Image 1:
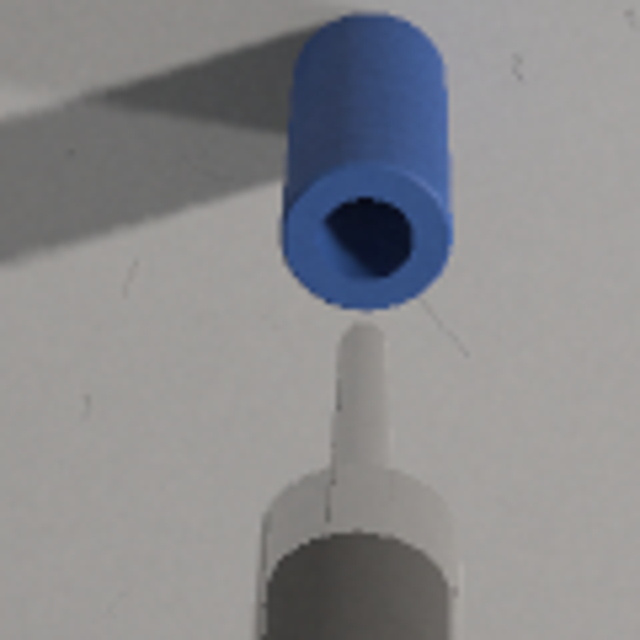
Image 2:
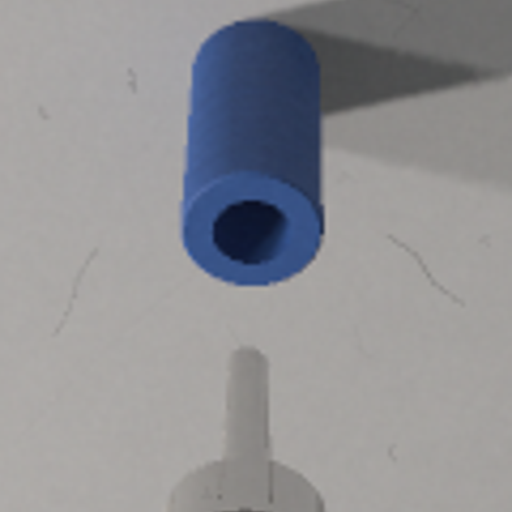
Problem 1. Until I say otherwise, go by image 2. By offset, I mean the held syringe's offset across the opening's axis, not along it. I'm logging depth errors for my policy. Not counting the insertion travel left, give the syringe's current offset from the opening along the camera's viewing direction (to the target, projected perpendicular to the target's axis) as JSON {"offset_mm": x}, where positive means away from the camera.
{"offset_mm": 1.7}
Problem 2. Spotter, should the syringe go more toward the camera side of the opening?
Yes
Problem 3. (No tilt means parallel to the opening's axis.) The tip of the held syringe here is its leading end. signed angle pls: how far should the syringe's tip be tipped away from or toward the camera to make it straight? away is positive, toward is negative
-5°
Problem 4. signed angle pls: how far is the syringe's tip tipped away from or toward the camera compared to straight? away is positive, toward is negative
+5°
